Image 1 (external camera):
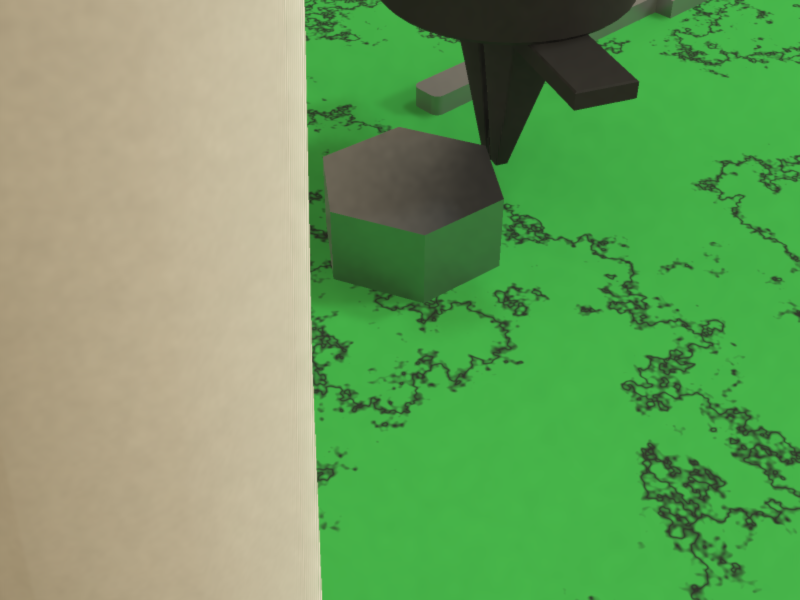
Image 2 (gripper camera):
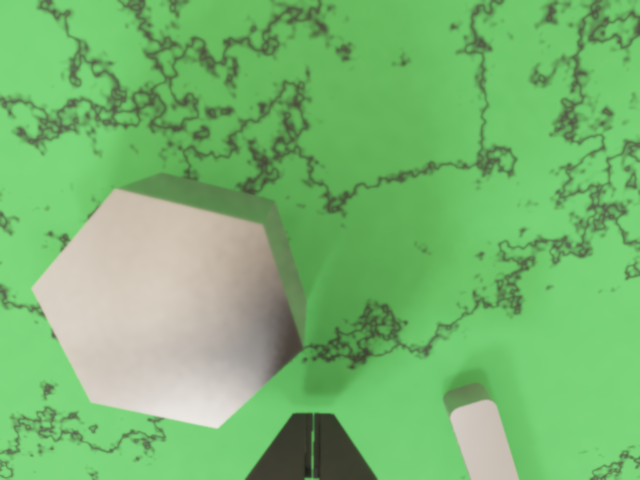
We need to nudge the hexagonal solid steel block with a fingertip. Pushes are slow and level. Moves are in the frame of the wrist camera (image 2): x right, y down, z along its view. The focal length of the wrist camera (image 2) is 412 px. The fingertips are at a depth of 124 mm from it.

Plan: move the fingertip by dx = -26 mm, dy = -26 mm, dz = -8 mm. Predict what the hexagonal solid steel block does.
It slides, and turns clockwise by about 20° (seen from above).

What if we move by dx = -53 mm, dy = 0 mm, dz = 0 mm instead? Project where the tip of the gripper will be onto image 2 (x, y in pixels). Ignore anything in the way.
(136, 417)
